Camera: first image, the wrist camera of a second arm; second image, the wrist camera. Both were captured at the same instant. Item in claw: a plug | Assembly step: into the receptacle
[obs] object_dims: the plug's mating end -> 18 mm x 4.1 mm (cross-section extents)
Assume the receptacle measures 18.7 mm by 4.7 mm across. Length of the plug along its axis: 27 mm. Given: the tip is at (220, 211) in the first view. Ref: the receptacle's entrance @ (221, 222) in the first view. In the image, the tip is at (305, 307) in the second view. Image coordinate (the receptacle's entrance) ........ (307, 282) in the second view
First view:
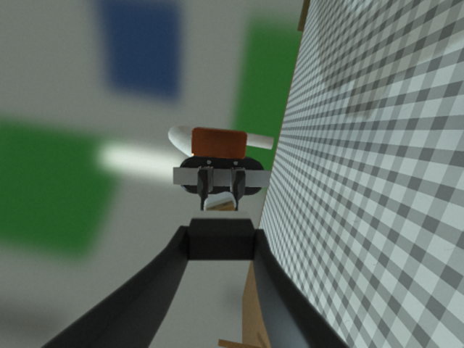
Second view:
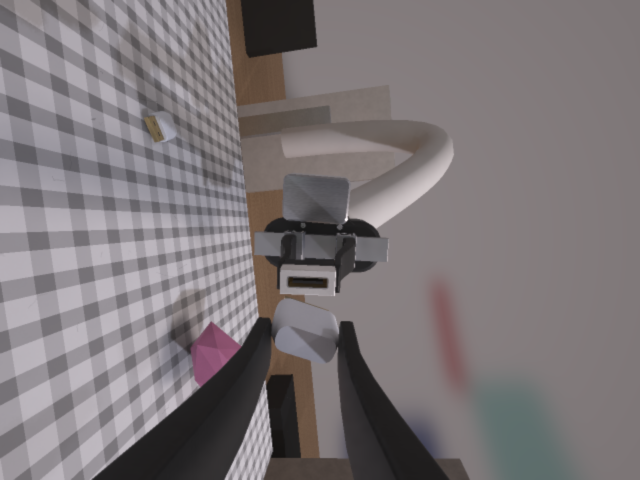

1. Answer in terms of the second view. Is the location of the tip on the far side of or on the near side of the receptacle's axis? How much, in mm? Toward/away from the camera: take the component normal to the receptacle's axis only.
3 mm to the far side
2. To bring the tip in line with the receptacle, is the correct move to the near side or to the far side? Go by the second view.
near side
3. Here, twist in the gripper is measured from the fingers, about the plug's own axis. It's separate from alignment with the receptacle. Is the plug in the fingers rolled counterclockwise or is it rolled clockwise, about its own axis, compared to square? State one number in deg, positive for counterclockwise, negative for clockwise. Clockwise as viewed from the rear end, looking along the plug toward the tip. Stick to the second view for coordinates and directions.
-18
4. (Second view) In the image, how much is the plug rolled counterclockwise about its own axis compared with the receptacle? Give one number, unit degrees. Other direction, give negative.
-18
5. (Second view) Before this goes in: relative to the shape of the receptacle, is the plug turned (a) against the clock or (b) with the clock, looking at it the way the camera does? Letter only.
b
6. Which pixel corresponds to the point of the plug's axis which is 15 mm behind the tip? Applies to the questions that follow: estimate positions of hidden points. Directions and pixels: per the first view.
(219, 203)
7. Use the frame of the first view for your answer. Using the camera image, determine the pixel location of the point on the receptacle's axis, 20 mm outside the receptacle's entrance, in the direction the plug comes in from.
(221, 208)
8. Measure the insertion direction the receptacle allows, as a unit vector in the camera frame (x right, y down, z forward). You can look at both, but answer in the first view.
[0.06, 0.16, -0.99]
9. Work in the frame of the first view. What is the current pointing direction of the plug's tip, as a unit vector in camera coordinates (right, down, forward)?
[0.10, 0.16, -0.98]
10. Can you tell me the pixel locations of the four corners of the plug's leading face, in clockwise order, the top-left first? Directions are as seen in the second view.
(285, 295), (329, 310), (325, 319), (281, 304)
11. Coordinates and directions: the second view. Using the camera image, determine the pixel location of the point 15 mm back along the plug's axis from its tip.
(305, 325)
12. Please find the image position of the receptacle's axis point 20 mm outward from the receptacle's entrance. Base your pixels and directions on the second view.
(305, 297)
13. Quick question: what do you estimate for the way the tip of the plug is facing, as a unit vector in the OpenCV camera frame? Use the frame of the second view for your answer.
[-0.06, -0.14, 0.99]
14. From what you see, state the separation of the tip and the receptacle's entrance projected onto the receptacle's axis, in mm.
23
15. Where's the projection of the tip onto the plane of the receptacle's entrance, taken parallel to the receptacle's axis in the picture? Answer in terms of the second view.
(307, 288)
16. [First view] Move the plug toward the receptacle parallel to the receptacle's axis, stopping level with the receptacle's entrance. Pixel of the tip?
(220, 227)
